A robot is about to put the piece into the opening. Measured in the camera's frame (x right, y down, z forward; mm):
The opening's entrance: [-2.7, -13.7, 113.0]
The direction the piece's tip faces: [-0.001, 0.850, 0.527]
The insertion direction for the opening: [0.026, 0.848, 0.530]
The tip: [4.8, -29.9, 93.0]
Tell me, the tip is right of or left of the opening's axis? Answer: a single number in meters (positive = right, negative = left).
0.0082

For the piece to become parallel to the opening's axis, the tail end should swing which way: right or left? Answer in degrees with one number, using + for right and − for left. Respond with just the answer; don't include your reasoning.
-2

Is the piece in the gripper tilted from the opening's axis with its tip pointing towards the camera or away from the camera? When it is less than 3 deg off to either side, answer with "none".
none

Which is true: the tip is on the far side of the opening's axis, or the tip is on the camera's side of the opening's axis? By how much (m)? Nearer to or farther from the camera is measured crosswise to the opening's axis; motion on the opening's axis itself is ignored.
camera's side, 0.0084 m
